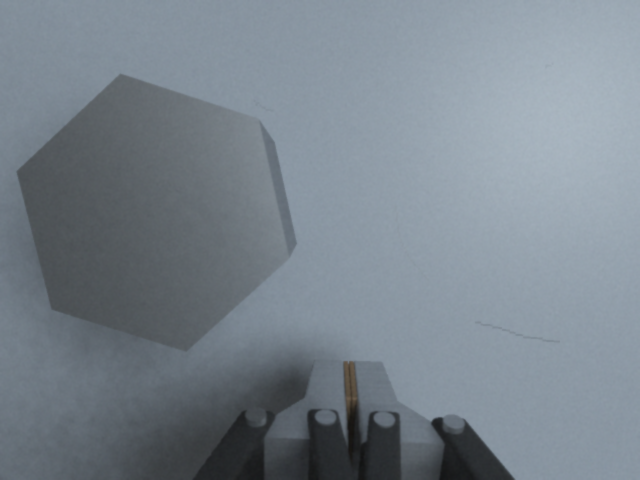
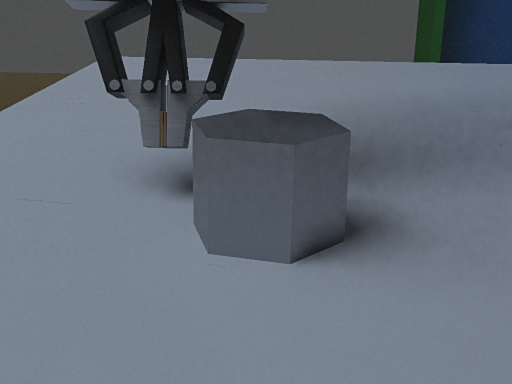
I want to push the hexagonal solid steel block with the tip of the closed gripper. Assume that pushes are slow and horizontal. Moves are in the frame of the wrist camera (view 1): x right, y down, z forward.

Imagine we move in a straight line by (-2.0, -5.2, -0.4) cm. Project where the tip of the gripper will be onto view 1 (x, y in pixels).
(270, 199)

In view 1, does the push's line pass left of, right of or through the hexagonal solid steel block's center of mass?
Right of it

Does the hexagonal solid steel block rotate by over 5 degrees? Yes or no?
Yes

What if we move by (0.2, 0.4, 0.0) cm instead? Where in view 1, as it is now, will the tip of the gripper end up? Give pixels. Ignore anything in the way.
(352, 407)

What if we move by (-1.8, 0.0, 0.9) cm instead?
(280, 384)

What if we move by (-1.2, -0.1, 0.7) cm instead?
(303, 384)

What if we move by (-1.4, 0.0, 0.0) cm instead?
(293, 395)
